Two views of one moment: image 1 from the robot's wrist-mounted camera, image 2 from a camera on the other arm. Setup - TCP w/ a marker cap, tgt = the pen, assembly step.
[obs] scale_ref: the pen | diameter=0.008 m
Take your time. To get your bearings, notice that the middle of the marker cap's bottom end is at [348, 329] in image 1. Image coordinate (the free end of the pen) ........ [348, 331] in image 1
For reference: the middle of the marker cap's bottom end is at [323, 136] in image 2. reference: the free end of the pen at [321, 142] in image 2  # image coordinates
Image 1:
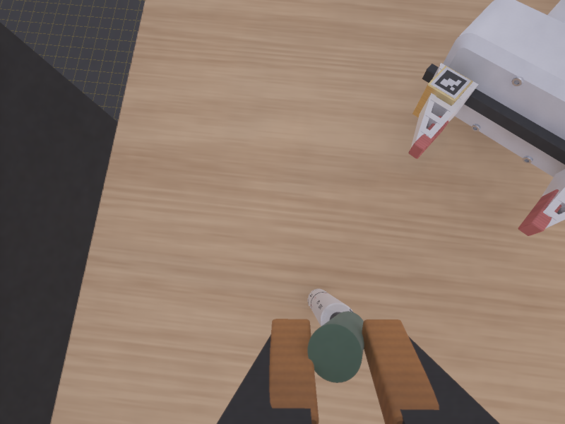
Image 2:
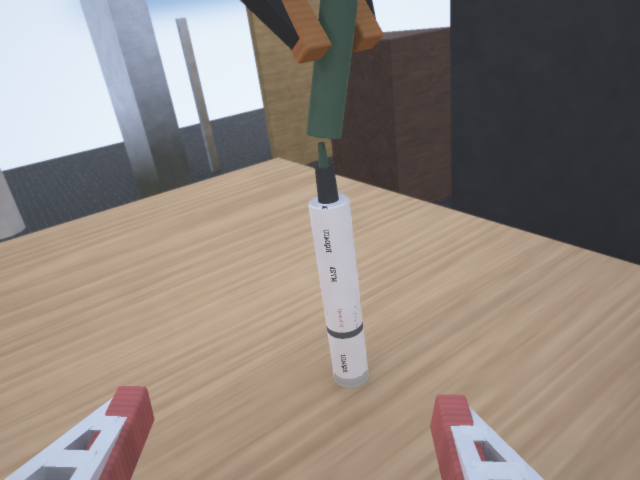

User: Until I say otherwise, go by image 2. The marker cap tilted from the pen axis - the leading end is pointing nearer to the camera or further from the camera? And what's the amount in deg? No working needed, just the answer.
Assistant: Nearer, 7°
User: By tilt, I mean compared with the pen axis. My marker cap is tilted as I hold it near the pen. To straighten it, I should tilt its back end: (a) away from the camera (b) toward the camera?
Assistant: b
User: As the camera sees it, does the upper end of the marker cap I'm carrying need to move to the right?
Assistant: No
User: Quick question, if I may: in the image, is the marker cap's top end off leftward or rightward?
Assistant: It is off 14° rightward.
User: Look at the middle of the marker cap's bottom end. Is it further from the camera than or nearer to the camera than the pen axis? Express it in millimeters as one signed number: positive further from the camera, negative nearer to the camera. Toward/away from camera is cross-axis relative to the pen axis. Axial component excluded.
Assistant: -1
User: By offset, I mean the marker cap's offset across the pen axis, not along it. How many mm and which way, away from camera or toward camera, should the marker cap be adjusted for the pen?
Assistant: 1 mm away from the camera.
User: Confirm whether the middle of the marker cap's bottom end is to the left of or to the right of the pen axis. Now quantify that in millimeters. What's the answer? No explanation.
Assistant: Right, 1 mm
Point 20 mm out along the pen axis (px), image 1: [360, 345]
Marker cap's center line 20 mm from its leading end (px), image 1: [343, 337]
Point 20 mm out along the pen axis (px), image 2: [313, 85]
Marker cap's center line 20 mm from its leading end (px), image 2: [330, 77]
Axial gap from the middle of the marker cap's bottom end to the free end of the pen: 2 mm
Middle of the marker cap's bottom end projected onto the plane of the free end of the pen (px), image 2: [324, 142]
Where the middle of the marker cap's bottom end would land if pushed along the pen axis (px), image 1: [347, 327]
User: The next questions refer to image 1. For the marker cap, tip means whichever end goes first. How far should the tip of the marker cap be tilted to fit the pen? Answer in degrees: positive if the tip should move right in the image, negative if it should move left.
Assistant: -15°
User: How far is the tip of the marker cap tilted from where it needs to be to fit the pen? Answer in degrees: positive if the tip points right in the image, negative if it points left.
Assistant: +15°
